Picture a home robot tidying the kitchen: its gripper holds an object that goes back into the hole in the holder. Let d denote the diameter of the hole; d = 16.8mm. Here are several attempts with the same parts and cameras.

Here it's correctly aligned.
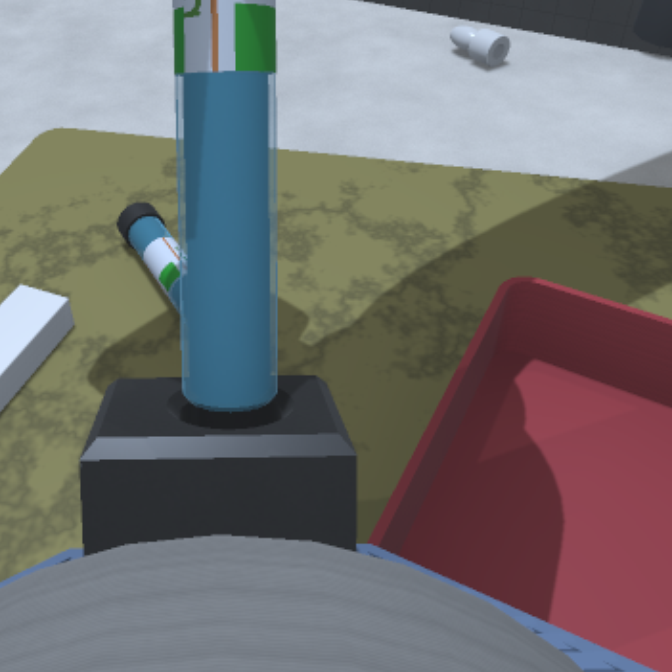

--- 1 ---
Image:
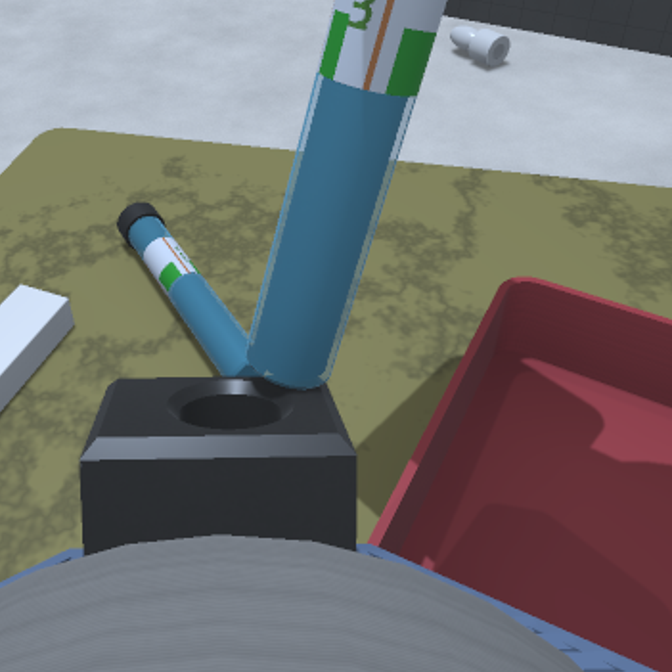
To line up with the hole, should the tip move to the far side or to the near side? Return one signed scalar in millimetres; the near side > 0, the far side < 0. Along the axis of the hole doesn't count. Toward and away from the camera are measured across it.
11.2

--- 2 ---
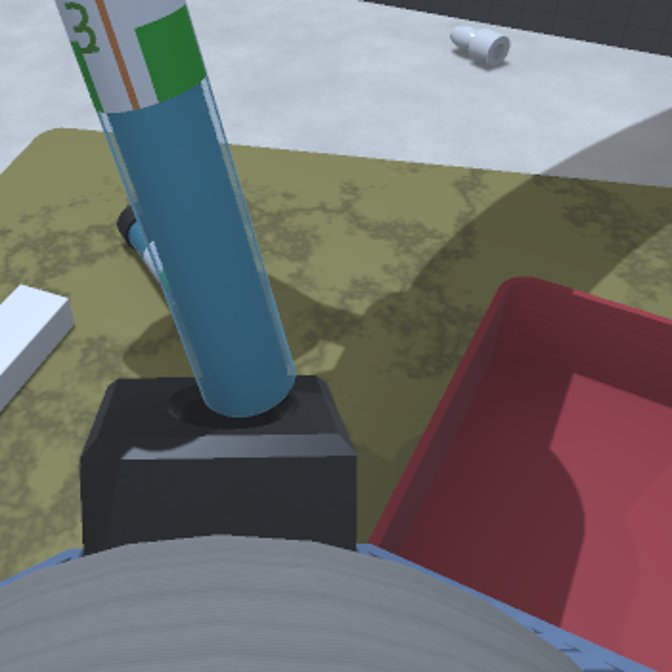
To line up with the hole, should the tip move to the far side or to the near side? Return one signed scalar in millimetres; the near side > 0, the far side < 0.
-0.5

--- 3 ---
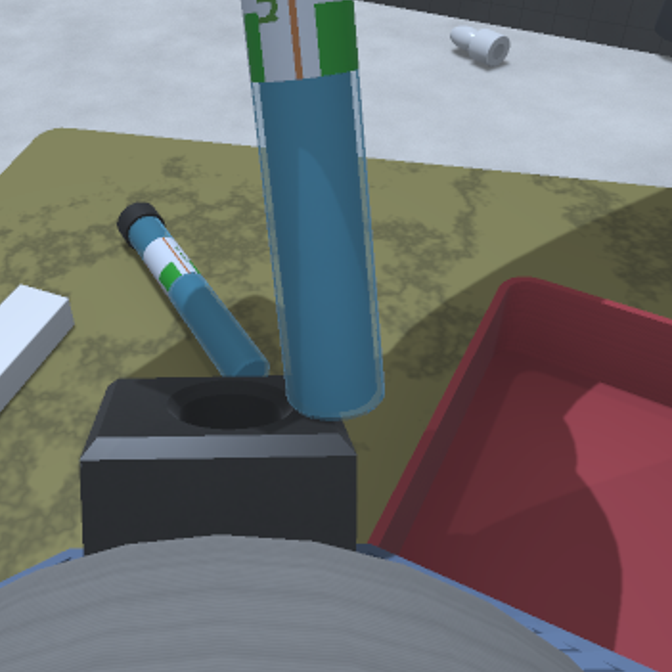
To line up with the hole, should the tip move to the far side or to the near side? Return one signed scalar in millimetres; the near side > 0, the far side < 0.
-0.4

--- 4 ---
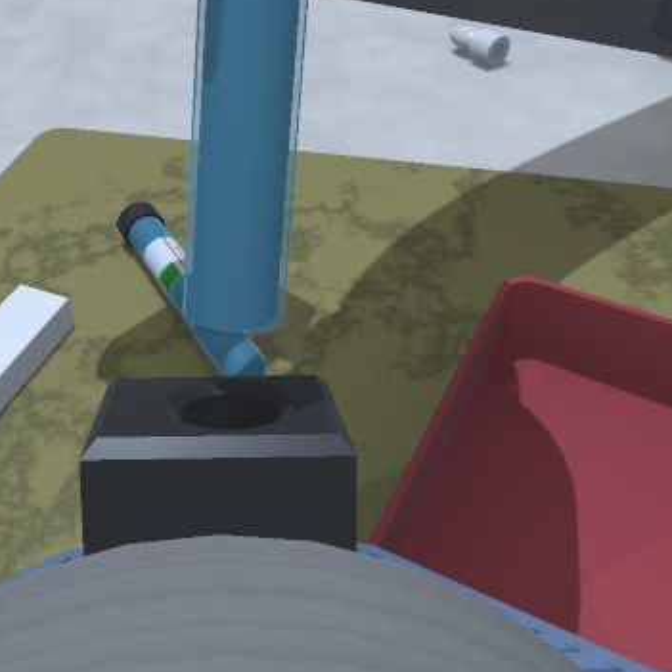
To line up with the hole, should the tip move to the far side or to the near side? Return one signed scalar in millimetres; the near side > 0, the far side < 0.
-4.8

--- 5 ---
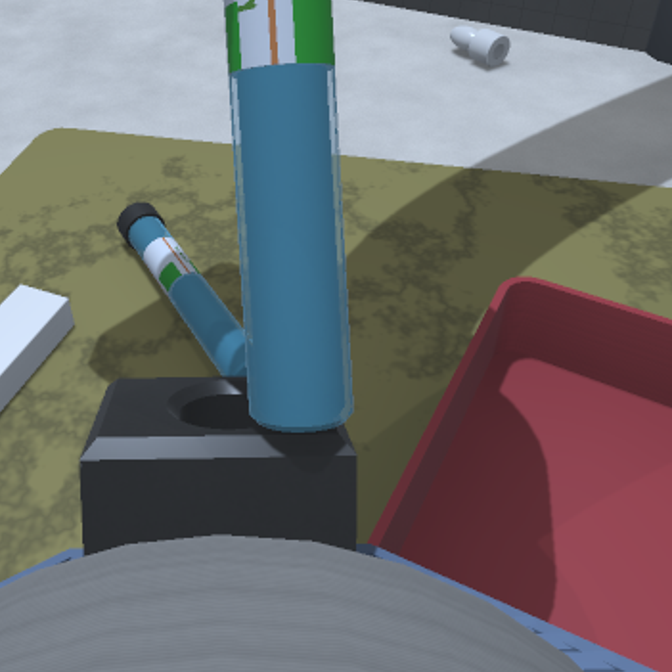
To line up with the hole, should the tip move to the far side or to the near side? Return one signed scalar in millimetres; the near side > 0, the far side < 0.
-8.5

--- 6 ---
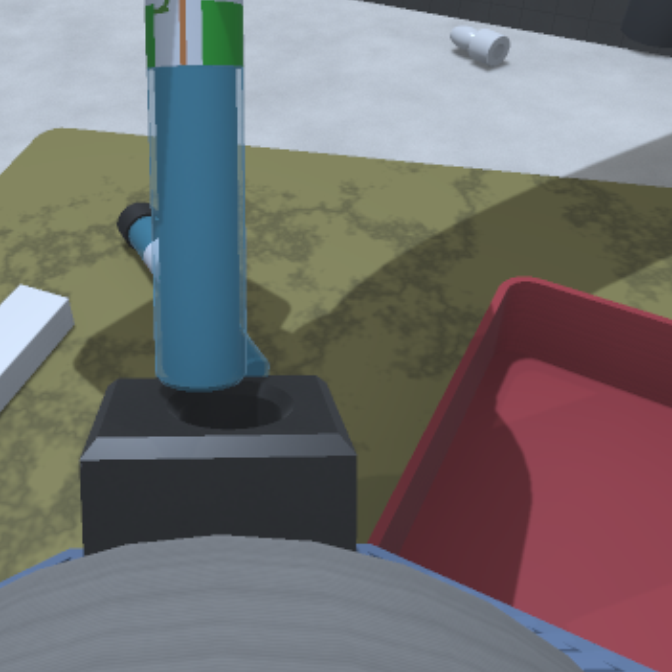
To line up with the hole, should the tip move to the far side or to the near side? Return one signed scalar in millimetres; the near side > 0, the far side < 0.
5.2

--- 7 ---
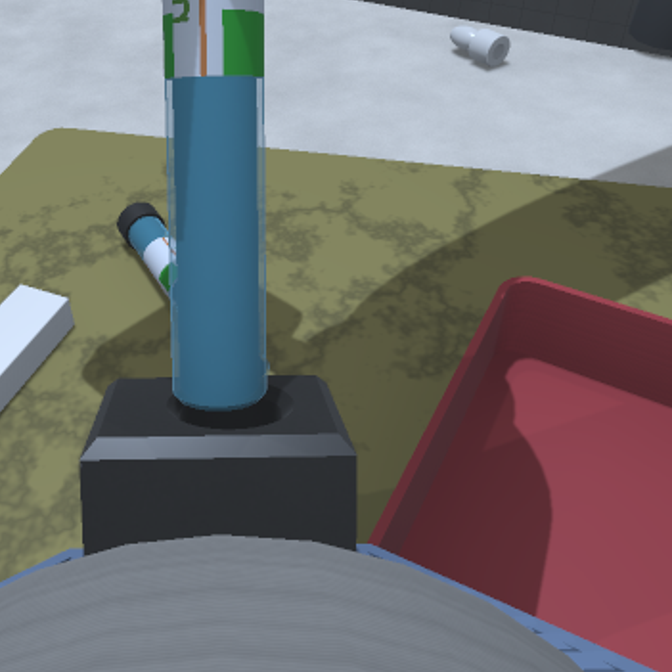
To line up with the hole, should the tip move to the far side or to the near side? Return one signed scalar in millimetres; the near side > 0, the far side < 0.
1.7
